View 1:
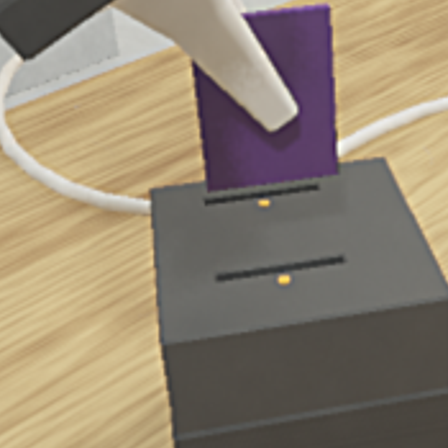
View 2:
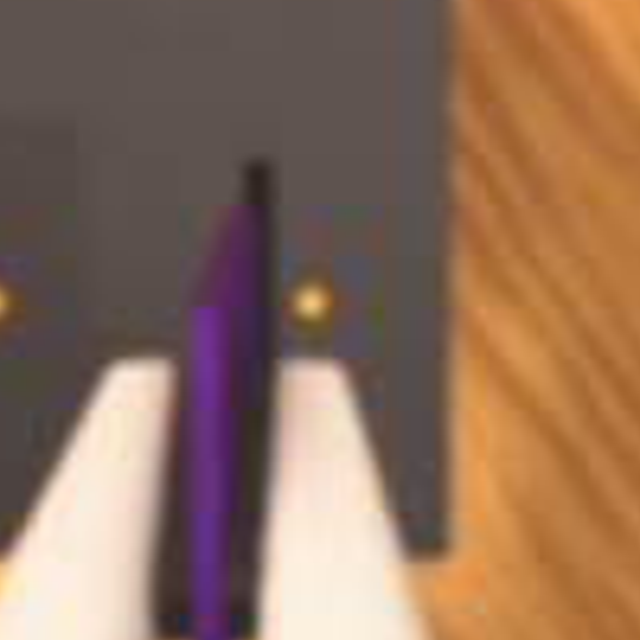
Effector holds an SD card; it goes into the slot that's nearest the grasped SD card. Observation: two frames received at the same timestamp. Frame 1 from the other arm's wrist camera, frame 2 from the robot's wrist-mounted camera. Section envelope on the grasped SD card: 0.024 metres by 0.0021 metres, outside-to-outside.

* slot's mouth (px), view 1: (280, 267)
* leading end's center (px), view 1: (273, 181)
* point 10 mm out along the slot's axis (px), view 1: (276, 222)
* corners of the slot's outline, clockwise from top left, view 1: (215, 273), (342, 254), (345, 261), (216, 281)
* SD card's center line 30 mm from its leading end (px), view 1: (259, 23)
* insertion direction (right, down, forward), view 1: [0.04, 0.87, 0.49]
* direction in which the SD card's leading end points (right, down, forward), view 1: [0.04, 0.87, 0.49]
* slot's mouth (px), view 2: (260, 301)
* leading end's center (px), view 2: (243, 359)
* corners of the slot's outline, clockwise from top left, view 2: (244, 164), (274, 164), (275, 437), (246, 437)
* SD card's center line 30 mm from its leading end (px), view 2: (208, 488)
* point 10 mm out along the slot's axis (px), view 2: (252, 330)
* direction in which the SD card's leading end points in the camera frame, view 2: [0.00, -0.09, 1.00]
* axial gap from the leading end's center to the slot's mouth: 19 mm
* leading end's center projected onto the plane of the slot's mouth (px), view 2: (258, 301)
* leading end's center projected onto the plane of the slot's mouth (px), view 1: (280, 267)
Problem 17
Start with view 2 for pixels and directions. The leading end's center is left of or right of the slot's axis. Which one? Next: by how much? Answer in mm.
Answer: 0 mm
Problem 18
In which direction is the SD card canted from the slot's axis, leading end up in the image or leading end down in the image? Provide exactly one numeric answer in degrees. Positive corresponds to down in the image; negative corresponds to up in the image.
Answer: 0
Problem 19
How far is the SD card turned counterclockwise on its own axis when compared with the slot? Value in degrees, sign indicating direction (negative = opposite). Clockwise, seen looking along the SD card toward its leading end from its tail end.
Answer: 0
